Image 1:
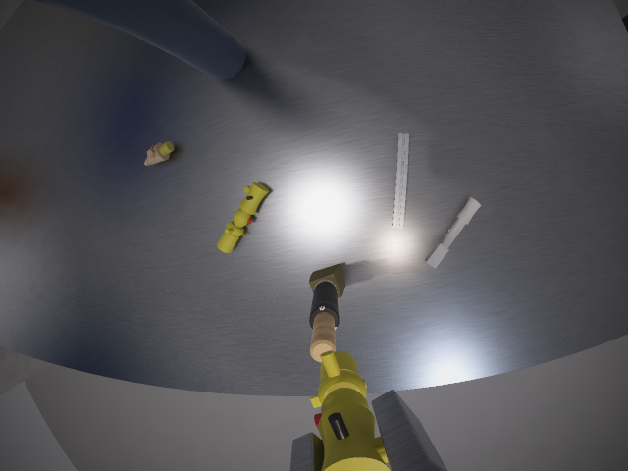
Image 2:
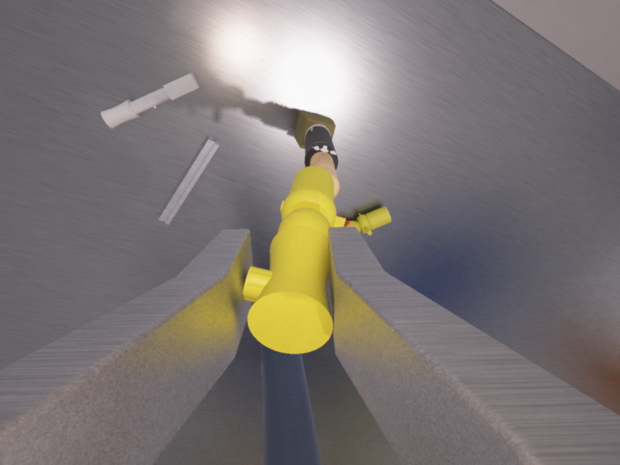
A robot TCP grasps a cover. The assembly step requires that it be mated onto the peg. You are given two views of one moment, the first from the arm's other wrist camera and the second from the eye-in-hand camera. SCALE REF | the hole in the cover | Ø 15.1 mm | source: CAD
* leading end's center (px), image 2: x=313, y=185
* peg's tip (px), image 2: x=325, y=188
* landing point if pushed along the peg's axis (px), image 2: x=313, y=176
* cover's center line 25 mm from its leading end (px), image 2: x=309, y=211
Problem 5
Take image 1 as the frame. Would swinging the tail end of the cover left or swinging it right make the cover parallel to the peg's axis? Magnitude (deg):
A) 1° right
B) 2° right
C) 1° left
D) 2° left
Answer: D
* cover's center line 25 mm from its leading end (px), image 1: x=341, y=390
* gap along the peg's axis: 12.6 mm
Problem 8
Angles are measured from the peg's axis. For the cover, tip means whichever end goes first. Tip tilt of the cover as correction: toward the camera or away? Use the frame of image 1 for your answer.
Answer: As correction, the tip should be tilted 6° toward the camera.
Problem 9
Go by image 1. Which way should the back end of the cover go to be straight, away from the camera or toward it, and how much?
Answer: Away from the camera, 6 degrees.
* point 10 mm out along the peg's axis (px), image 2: x=326, y=196
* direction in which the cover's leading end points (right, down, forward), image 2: [0.07, -0.51, 0.86]
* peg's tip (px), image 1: x=322, y=352
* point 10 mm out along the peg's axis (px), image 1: x=322, y=361
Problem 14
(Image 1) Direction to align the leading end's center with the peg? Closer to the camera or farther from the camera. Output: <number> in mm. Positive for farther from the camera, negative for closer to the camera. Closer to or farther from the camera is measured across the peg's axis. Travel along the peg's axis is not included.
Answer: -1.9
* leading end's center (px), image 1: x=338, y=367
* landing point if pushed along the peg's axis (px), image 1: x=337, y=355
